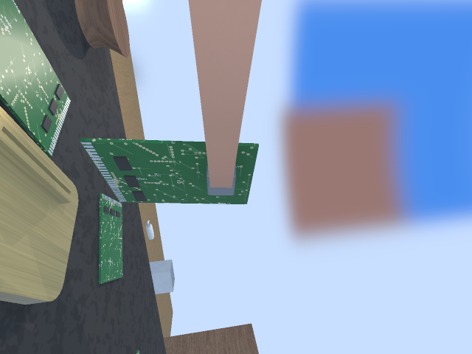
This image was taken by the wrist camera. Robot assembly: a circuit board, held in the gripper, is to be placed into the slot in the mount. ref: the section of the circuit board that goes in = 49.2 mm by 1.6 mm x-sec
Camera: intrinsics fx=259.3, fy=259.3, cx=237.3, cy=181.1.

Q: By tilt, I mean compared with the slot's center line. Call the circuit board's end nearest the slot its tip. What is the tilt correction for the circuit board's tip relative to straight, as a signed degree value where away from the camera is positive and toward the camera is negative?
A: -4.1°

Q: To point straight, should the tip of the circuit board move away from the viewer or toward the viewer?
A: toward

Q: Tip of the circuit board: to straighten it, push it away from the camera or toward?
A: Toward

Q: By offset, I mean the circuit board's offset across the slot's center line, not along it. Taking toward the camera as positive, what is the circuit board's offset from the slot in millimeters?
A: -3 mm

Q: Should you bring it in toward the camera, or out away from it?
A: In toward the camera

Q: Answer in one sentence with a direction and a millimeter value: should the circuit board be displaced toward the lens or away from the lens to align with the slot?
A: It should be displaced 3 mm toward the lens.

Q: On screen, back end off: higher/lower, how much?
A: Lower, 6.1°

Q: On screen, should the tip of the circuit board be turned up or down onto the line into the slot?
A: down

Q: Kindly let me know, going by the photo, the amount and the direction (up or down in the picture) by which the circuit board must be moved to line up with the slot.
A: Up, 6 mm

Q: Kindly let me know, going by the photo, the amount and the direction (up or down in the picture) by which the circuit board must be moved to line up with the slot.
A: Up, 6 mm

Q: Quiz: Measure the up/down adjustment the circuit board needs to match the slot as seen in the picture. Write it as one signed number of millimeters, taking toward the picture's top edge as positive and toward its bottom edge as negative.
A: +6 mm

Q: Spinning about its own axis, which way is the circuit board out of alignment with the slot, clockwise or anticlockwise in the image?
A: It's out clockwise.

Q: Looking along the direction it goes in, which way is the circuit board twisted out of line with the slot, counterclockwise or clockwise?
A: It's twisted 2.1° clockwise out of line.

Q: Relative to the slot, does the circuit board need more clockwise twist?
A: No.
